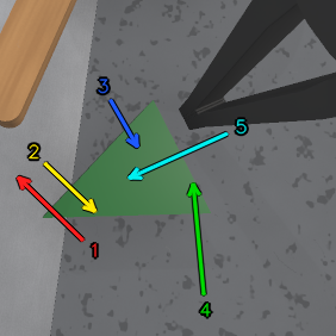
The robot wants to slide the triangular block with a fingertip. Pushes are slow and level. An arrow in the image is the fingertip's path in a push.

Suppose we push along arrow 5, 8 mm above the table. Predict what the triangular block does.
It slides along with almost no turn.
